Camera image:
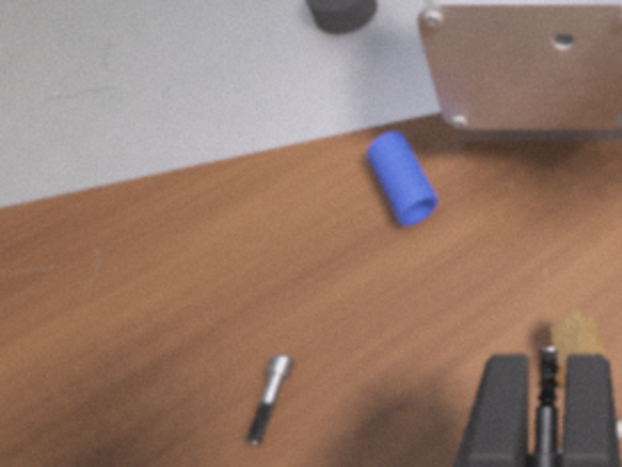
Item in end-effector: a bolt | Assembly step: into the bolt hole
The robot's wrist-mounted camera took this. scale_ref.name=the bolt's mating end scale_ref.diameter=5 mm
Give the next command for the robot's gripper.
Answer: Tilt the bolt's rear end 11 deg nearer to the camera, pivoting on its tip. Shift the bolt 1 mm further from the camera. Then guide it straight in.
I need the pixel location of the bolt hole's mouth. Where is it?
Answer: (563, 41)
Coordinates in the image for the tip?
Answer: (549, 349)
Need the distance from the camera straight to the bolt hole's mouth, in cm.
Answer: 19.6 cm
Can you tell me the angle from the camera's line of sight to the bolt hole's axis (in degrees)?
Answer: 51 deg
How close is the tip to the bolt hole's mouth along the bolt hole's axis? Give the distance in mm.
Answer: 81 mm
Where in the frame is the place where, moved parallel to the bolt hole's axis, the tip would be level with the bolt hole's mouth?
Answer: (563, 38)
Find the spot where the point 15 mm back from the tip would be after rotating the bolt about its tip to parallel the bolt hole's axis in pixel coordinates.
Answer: (544, 443)
